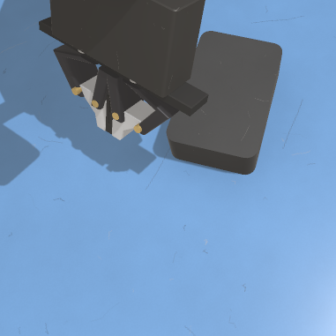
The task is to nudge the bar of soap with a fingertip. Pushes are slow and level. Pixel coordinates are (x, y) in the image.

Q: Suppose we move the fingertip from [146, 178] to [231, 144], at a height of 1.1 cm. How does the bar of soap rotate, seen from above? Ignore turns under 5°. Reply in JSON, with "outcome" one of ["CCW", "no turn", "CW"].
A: {"outcome": "CCW"}
